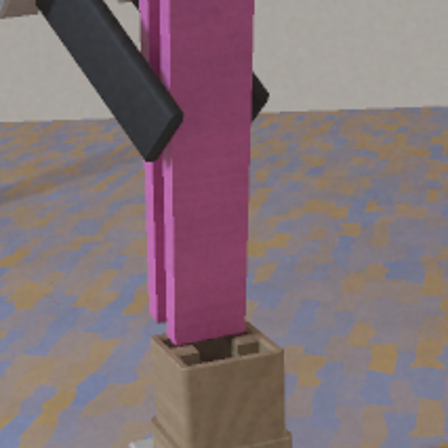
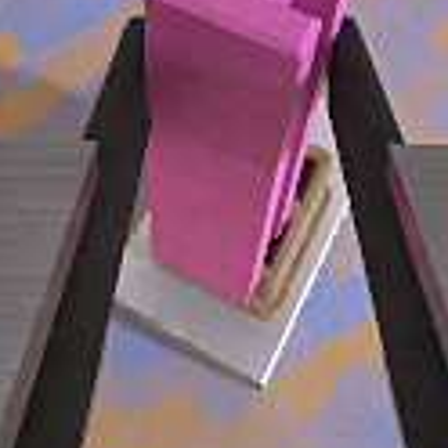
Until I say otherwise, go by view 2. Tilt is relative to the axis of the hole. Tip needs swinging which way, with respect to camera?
Away from the camera.
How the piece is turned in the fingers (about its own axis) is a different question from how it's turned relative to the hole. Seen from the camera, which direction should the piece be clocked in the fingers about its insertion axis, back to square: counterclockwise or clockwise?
counterclockwise
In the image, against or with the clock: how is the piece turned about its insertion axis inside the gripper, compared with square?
with the clock
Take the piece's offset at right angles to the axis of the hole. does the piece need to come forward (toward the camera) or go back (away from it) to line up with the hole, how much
back, 12.9 mm
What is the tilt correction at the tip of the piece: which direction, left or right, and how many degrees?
Right, 4°
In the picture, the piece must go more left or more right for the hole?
More right
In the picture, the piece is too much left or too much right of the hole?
Too much left
